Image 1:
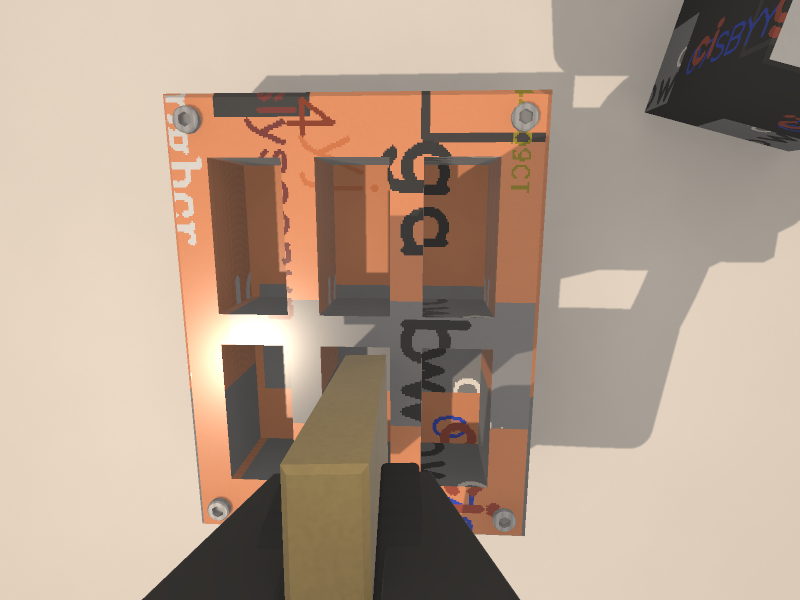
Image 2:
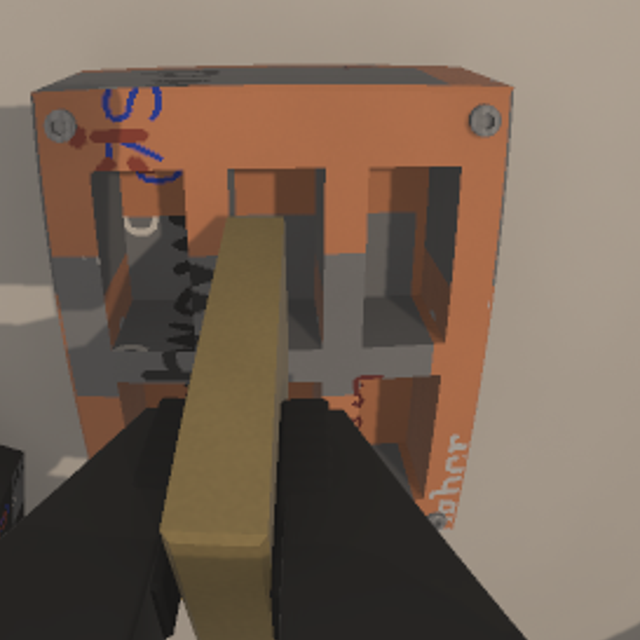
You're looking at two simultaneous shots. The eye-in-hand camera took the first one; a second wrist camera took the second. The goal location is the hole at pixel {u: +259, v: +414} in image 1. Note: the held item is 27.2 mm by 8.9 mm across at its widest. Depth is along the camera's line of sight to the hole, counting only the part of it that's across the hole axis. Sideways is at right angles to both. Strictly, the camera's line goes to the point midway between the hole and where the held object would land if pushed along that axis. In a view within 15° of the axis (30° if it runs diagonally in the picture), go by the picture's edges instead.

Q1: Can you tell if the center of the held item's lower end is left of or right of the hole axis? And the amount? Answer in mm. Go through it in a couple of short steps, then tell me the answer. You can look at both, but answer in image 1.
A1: Tip at [367, 414], hole at [259, 414]
Gap along the axis ≈ 3.4 mm
Pushed straight in, it lands at [369, 407]
Its miss has a component of 93.2 px right
Scale that way ≈ 4.27 px/mm
Offset = 93.2 / 4.27 = 21.8 mm
Answer: Right, 21.8 mm

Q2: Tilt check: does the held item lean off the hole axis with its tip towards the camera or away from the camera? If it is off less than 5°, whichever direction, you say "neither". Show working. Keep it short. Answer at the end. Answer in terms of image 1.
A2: If it were straight, the held item would be seen about 26° from end-on
It's seen about 18° from end-on
Its rear end leans 26 - 18 = 8° towards the camera, so its tip points away from the camera
Answer: Away

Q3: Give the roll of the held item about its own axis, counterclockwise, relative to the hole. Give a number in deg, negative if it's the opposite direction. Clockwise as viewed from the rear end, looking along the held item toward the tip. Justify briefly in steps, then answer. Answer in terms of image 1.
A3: Across its tip, its midline runs from [350, 414] to [383, 413]
Matched to the hole, that would run from [350, 413] to [383, 414]
So it's rolled about 1° counterclockwise
Answer: +1

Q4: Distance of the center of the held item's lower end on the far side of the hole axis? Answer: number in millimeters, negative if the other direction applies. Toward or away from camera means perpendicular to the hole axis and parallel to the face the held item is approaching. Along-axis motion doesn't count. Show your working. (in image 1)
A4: Image 1: tip at [367, 414], hole at [259, 414]
Image 2: tip at [259, 287], hole at [410, 261]
Let g be the gap along the axis, d the offset away from image 1's camera, and s the offset to the right in image 1
s ≈ 21.8 mm
In image 1 it looks -13.7 mm out along the axis: 0.52 g + 0.84 d - 0.15 s = -13.7
In image 2 it looks -7.9 mm out along the axis: 0.45 g - 0.48 d - 0.75 s = -7.9
Solving: g = 3.3 mm, d = -14.5 mm
Answer: -14.5
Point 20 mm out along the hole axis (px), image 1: [223, 459]
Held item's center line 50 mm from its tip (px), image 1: [338, 546]
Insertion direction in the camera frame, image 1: [0.05, -0.20, 0.98]
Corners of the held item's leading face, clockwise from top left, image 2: [232, 219], [279, 218], [284, 347], [242, 347]
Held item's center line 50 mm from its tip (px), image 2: [235, 543]
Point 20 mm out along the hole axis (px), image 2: [439, 316]
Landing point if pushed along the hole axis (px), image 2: [260, 278]
